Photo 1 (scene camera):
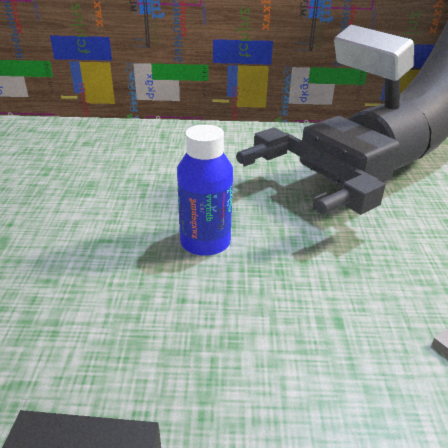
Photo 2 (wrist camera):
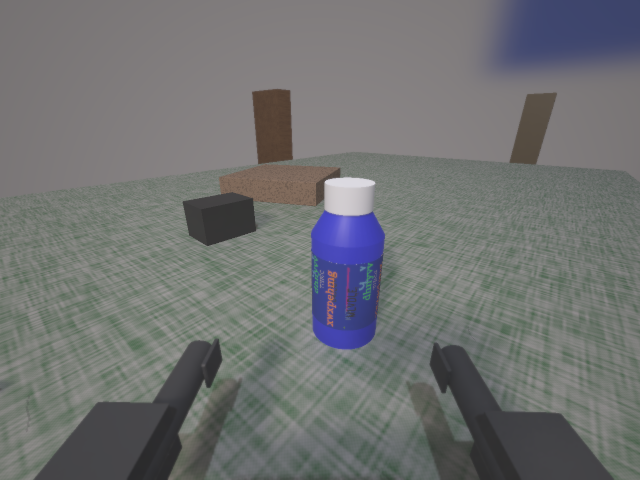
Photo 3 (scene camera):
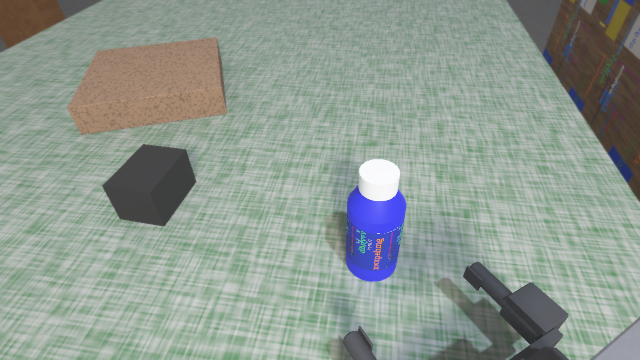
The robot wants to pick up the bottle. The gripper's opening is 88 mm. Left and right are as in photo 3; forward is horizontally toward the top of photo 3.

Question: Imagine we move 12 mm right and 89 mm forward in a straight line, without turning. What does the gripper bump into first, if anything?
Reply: The bottle
